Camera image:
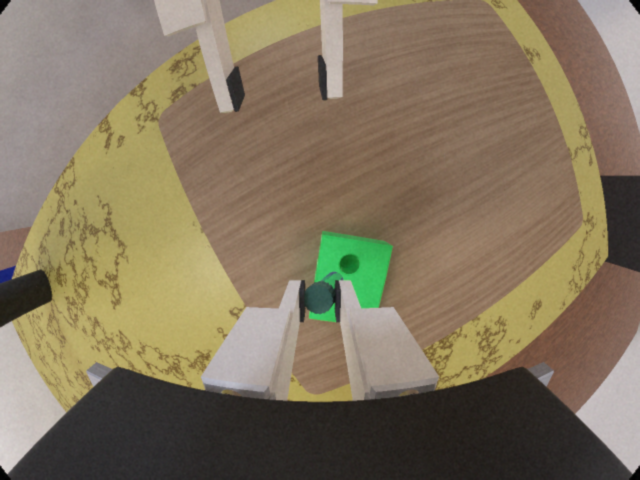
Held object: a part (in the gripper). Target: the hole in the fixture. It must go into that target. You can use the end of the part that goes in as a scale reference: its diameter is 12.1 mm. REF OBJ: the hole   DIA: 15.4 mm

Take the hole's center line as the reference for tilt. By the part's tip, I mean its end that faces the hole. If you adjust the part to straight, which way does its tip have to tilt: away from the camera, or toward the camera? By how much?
Toward the camera, 9 degrees

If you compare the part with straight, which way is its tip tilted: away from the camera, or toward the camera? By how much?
Away from the camera, 9 degrees

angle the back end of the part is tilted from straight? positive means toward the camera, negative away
+9°

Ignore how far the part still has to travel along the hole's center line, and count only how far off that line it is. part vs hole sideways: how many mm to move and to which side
13.2 mm, right

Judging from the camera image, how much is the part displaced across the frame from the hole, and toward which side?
13.2 mm toward the left

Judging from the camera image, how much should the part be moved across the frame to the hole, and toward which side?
13.2 mm toward the right

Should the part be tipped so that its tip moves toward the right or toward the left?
Its tip should move toward the left.
